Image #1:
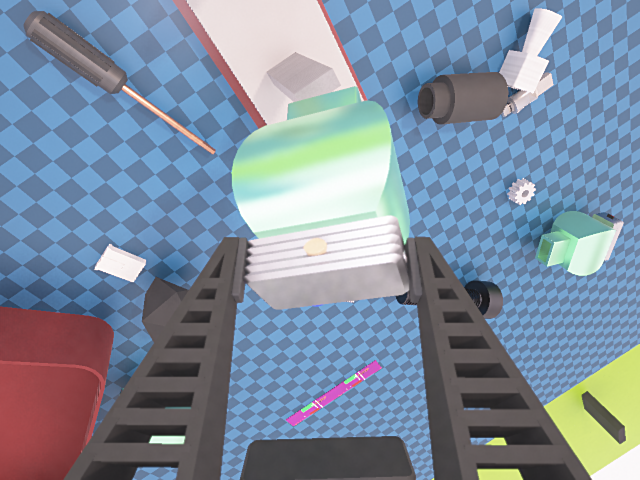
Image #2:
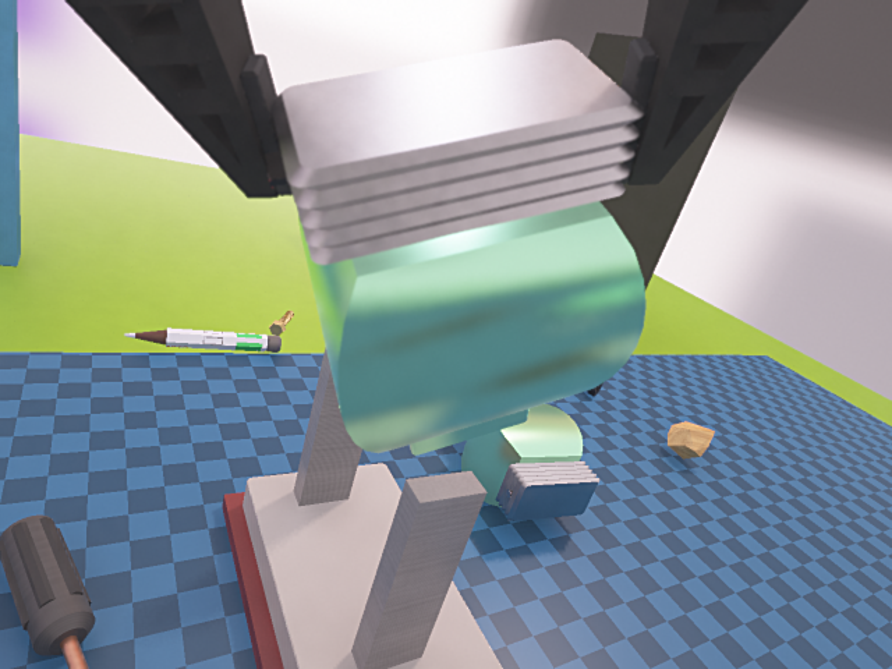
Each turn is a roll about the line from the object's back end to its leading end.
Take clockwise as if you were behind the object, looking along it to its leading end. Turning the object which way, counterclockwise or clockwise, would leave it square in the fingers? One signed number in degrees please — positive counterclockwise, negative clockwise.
-17
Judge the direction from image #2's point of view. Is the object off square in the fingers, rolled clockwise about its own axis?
No
